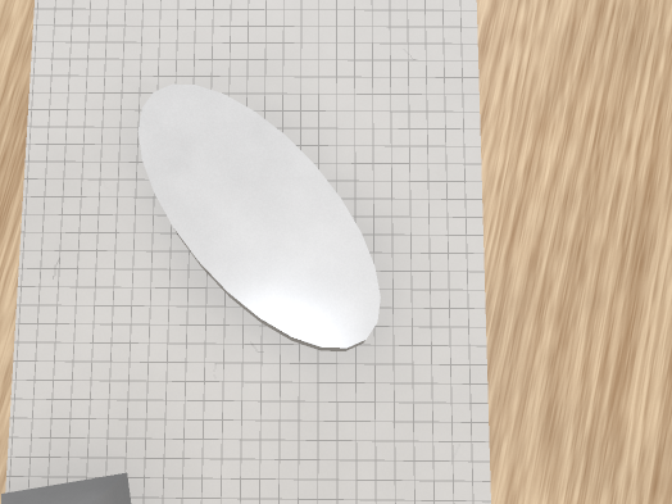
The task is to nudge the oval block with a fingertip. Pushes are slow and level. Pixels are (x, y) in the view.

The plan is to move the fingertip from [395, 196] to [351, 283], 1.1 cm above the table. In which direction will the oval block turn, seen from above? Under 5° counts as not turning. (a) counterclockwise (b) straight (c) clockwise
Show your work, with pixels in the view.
In the view, it goes mostly down.
The center of mass is at [257, 216].
The push's line passes right of the center of mass.
Pushing down, right of the center of mass, turns it clockwise.
Answer: c
